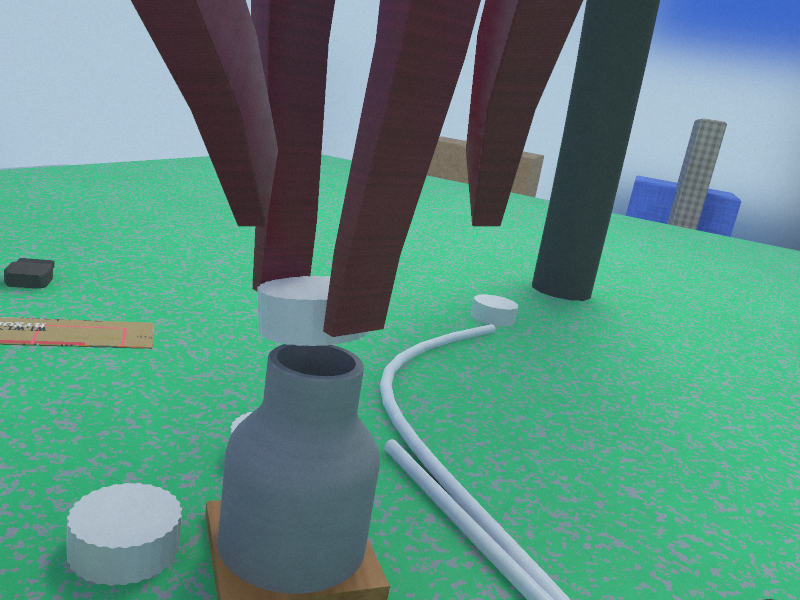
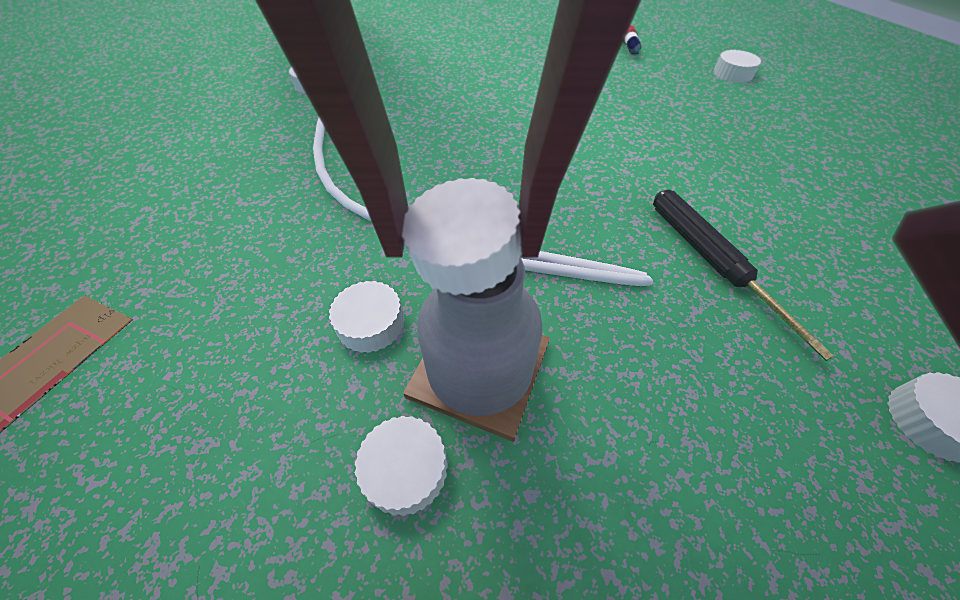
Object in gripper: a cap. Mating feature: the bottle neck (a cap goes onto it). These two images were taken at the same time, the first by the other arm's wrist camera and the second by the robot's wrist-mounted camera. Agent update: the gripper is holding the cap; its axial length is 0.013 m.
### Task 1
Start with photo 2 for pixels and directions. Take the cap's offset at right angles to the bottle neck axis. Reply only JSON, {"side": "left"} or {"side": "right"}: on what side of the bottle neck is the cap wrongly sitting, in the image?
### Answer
{"side": "left"}
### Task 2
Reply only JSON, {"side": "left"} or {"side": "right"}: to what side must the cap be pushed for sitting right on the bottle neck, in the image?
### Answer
{"side": "right"}
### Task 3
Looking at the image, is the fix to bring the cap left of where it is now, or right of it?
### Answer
The fix is to bring it right.
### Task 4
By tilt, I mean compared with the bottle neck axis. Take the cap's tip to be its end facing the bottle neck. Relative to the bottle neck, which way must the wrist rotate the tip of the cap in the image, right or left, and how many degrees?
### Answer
Left, 8 degrees
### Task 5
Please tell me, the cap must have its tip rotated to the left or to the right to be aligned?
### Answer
To the left.
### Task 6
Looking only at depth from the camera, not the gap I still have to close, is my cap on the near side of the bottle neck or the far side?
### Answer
It's on the far side.
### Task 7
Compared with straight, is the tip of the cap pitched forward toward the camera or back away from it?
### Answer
The tip is pitched back away from the camera.
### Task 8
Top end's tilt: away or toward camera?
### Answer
toward
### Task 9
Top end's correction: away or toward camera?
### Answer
away
